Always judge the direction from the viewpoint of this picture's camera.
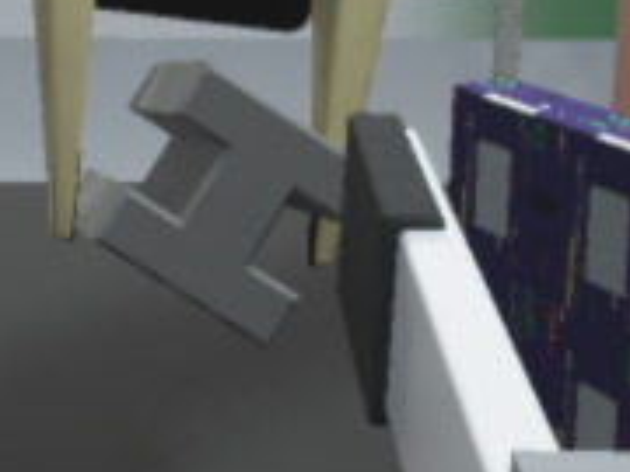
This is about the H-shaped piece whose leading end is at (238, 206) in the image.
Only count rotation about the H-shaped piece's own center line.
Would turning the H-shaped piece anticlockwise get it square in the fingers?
yes
